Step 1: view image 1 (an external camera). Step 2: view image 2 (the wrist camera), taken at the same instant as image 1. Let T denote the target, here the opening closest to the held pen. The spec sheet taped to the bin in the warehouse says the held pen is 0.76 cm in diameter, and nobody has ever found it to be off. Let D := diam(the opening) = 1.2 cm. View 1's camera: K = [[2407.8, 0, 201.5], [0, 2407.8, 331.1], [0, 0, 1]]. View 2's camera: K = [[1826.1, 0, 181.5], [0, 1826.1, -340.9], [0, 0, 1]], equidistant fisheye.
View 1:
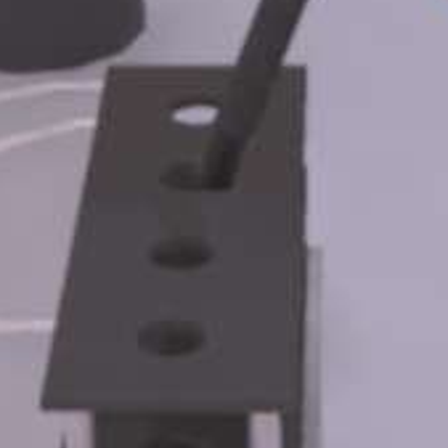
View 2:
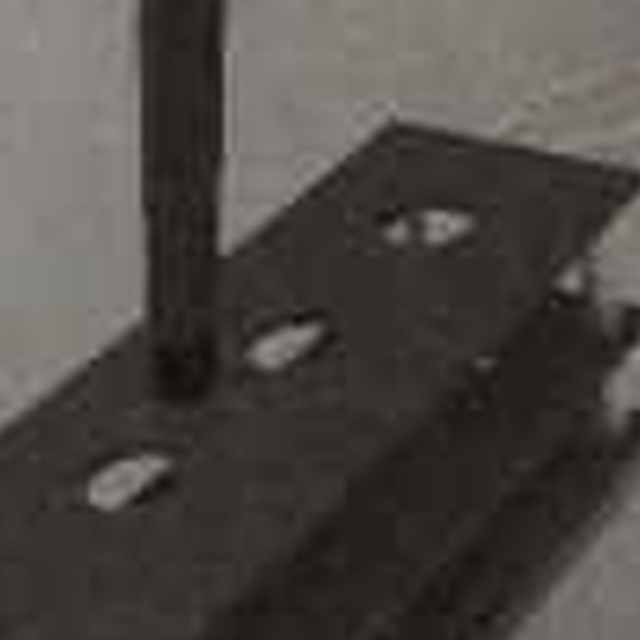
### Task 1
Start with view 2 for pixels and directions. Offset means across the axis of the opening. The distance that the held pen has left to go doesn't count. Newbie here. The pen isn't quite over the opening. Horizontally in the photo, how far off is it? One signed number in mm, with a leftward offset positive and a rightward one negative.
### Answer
-7 mm

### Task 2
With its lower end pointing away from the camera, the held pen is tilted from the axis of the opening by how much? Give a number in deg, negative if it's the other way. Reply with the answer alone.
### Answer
20.0

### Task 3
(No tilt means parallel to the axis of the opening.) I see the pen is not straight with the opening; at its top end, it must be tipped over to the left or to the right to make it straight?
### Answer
It must be tipped to the left.

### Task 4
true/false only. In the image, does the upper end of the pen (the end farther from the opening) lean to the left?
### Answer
false
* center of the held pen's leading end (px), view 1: (212, 181)
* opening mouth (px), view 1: (181, 253)
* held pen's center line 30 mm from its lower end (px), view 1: (265, 47)
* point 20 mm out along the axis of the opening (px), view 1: (178, 153)
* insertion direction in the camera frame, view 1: [0.03, 0.86, 0.52]
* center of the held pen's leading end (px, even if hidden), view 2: (181, 383)
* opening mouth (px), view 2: (134, 475)
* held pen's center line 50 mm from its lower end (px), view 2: (181, 61)
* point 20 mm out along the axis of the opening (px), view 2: (99, 334)
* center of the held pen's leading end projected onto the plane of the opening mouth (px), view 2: (200, 466)
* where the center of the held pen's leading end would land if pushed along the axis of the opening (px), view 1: (213, 239)

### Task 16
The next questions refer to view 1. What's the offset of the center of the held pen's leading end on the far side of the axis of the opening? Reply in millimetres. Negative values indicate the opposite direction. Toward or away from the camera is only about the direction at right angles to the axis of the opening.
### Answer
5

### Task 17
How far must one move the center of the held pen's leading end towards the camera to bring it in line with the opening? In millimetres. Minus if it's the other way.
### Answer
5
